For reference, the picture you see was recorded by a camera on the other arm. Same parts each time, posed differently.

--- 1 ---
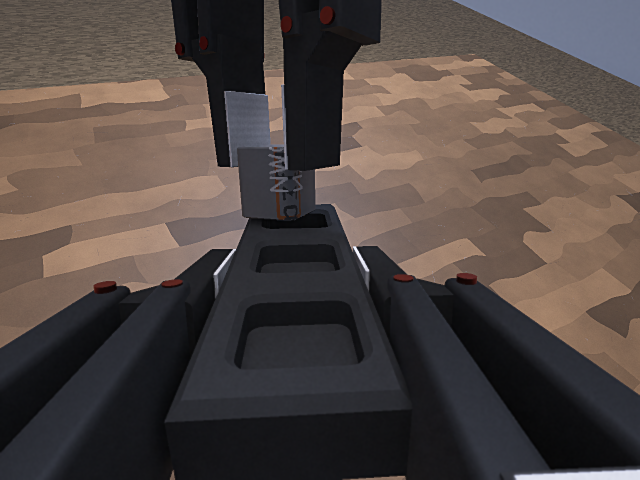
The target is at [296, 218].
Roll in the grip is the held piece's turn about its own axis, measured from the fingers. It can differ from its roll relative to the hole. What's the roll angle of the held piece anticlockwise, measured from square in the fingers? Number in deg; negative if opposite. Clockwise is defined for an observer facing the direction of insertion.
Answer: 12

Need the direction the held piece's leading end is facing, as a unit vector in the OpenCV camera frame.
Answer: [0.02, 0.96, 0.28]

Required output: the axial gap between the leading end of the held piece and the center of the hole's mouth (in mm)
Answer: 2.3 mm

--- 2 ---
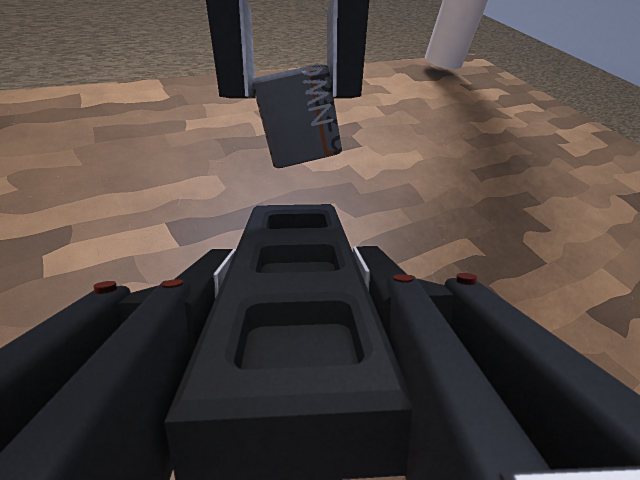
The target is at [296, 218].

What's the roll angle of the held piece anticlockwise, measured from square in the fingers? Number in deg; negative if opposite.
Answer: 6

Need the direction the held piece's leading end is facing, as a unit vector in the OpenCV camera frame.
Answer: [0.19, 0.87, 0.46]

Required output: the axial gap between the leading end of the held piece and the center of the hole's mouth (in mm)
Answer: 28.6 mm

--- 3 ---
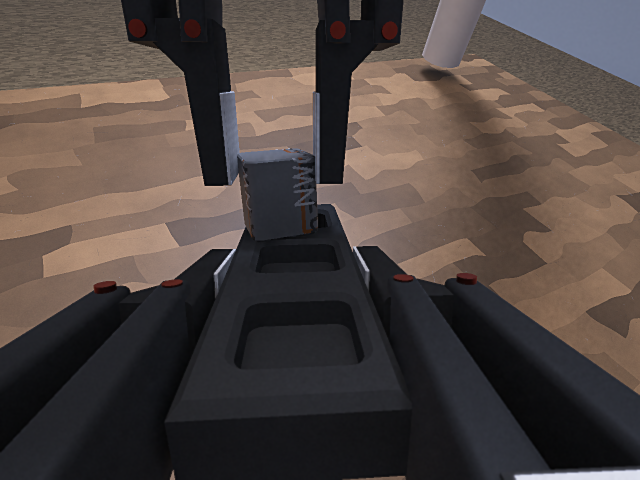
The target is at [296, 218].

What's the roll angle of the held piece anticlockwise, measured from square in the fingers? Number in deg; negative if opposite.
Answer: 16

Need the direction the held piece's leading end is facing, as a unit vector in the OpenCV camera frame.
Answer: [0.03, 0.93, 0.37]

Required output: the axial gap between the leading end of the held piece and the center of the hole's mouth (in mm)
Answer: 0.8 mm

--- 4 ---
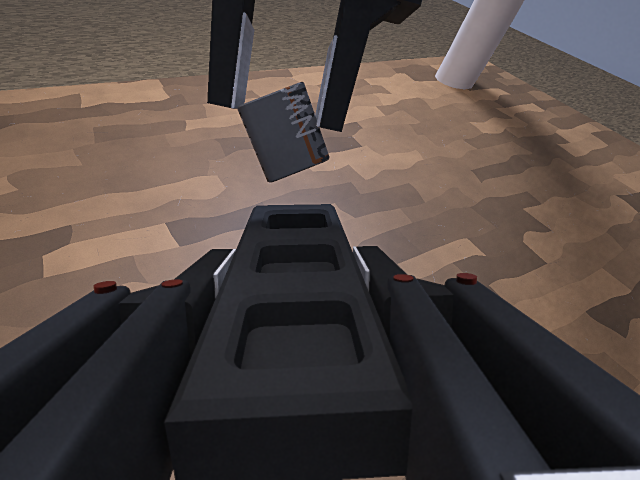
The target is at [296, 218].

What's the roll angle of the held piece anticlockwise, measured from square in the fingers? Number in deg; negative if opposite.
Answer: 6

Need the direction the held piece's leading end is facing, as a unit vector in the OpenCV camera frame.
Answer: [0.34, 0.88, 0.35]

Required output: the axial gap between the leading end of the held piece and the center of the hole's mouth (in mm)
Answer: 22.5 mm

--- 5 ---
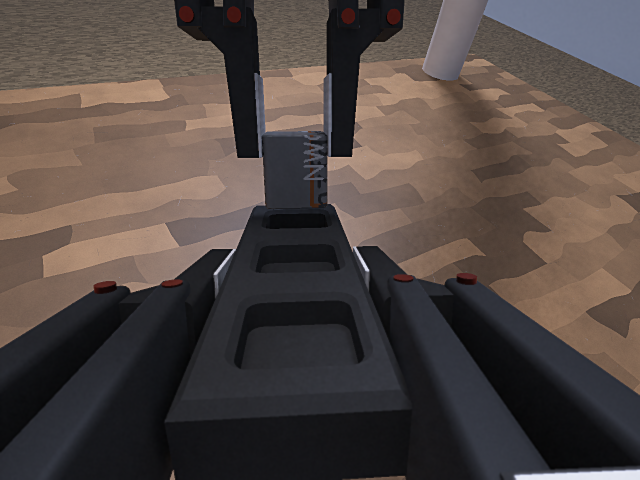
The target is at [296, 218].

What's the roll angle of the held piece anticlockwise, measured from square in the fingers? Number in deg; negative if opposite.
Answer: 0

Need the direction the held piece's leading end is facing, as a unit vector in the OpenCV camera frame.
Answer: [0.00, 0.94, 0.34]

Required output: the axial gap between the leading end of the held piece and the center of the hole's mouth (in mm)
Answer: 7.2 mm

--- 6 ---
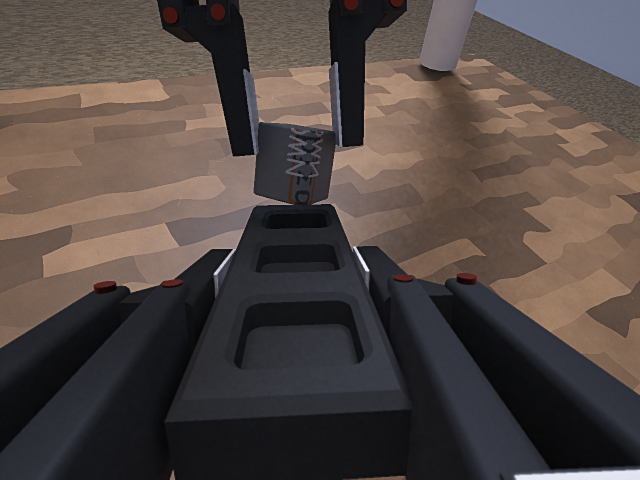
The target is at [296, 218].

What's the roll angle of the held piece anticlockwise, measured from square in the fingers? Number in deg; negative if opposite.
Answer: -30

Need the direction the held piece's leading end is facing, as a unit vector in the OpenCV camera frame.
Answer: [-0.13, 0.93, 0.33]

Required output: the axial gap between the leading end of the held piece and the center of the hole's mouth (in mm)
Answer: 9.7 mm

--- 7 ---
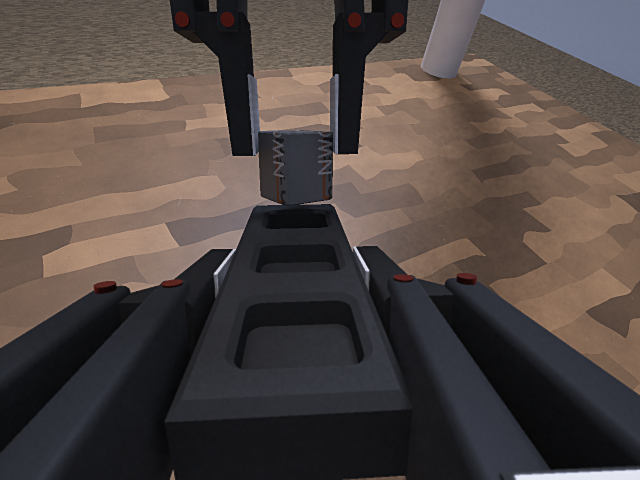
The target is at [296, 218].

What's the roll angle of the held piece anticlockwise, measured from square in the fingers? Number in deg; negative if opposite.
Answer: 32

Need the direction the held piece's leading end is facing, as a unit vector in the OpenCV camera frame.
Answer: [-0.01, 0.95, 0.32]

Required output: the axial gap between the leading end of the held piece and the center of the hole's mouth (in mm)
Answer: 7.4 mm
